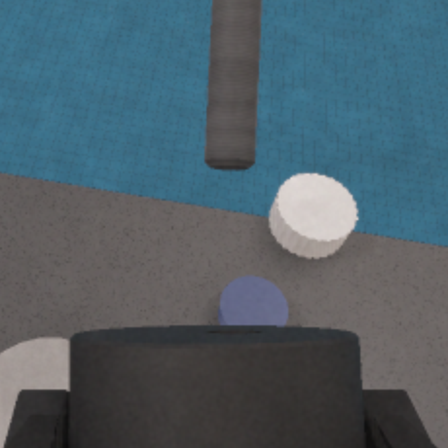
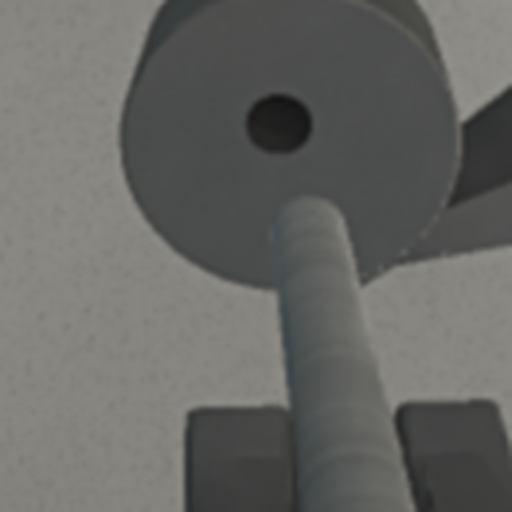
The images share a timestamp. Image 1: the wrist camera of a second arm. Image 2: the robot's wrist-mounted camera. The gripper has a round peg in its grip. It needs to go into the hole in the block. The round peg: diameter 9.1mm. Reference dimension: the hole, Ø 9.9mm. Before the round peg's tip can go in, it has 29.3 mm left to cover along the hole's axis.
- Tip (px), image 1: (229, 167)
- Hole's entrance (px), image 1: (234, 331)
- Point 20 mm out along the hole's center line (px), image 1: (231, 221)
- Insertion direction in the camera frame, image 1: [0.01, 0.99, -0.13]
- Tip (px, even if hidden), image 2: (306, 226)
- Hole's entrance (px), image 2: (279, 124)
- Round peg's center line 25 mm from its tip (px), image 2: (325, 334)
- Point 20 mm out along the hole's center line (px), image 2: (276, 191)
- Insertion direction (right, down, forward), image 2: [0.05, -0.37, 0.93]
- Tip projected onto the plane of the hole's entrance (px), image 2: (305, 123)
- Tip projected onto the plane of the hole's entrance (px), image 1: (233, 333)
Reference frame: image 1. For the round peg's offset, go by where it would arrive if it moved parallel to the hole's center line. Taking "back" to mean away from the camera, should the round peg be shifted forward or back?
back
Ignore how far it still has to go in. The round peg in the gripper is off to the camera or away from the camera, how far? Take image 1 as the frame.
To the camera, 4 mm.
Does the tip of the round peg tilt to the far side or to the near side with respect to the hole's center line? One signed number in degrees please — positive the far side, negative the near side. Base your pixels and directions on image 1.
4.5
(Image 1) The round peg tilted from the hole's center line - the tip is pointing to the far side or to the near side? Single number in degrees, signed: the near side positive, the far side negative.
-4.5
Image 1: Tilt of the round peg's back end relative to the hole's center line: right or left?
Right
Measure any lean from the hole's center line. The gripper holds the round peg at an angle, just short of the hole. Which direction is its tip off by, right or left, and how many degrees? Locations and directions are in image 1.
Left, 4.2 degrees
